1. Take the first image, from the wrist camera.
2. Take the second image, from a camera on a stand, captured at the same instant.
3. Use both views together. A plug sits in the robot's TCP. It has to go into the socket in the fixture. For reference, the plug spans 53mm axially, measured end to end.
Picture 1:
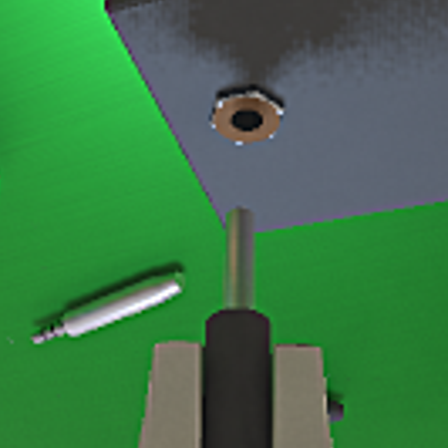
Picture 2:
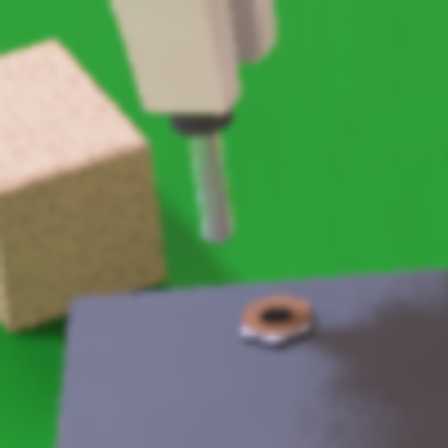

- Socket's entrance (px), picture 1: (246, 120)
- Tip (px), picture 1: (240, 213)
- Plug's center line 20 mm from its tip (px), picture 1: (237, 338)
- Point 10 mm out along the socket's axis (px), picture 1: (245, 174)
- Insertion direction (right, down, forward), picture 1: [0.02, -0.86, 0.50]
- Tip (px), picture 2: (219, 237)
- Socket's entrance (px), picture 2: (276, 316)
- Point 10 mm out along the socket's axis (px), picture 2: (269, 251)
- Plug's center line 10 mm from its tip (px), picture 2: (209, 172)
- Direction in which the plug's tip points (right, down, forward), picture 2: [0.10, 0.89, 0.44]
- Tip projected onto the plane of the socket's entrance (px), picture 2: (228, 308)
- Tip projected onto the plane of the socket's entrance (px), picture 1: (242, 153)

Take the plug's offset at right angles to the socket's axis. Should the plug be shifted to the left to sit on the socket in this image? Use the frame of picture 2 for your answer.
No

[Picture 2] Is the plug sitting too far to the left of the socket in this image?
Yes

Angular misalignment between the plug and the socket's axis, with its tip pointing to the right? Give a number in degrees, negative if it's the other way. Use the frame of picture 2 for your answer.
1

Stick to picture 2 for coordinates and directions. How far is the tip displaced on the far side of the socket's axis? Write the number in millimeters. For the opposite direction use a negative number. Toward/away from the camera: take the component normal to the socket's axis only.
3.3

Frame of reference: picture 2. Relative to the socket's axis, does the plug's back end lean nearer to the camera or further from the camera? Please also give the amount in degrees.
0°
